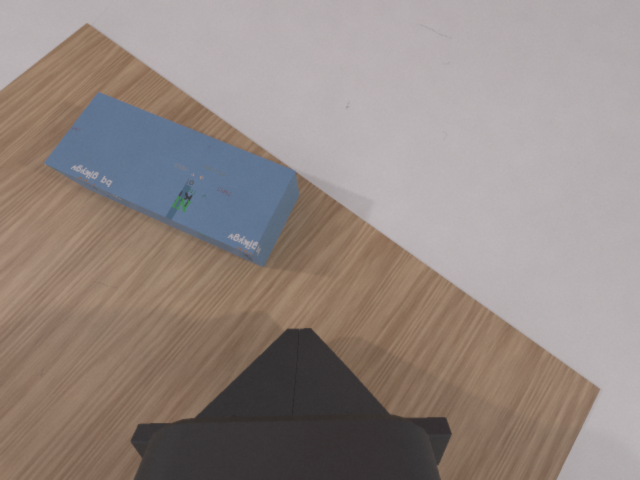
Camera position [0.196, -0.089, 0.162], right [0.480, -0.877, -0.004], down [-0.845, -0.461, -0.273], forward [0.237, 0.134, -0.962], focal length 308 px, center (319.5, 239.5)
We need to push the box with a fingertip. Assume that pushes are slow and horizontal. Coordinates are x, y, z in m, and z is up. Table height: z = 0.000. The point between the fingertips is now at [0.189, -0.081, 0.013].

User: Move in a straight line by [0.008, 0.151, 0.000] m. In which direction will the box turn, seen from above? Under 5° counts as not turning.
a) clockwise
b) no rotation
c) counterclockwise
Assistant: b
